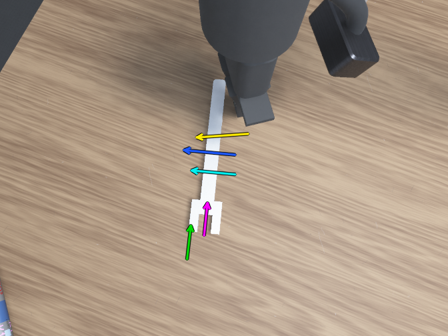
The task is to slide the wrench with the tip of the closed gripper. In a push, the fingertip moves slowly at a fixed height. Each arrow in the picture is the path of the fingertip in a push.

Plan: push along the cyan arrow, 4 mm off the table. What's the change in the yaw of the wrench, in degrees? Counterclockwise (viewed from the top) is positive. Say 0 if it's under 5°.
-20
